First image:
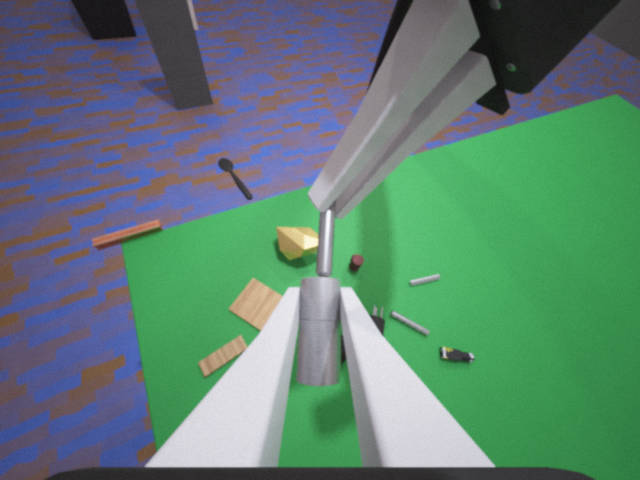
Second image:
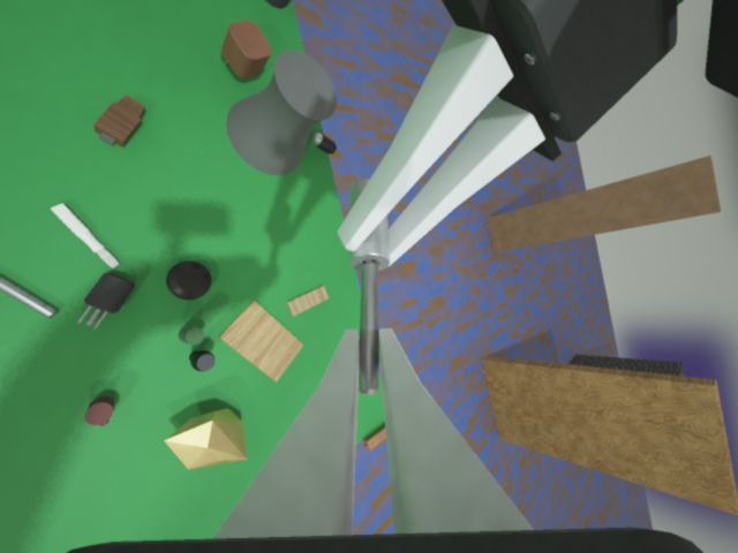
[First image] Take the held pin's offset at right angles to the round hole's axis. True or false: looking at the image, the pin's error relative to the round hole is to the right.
True
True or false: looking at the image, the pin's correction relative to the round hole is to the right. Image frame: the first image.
False
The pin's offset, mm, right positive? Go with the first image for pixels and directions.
2 mm
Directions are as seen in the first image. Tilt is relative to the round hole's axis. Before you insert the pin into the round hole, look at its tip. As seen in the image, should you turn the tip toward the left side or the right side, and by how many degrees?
The right side, 2 degrees
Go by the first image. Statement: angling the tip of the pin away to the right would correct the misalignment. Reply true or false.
true
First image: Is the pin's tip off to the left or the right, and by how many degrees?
The left, 2°
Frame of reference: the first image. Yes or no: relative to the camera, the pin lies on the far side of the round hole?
No
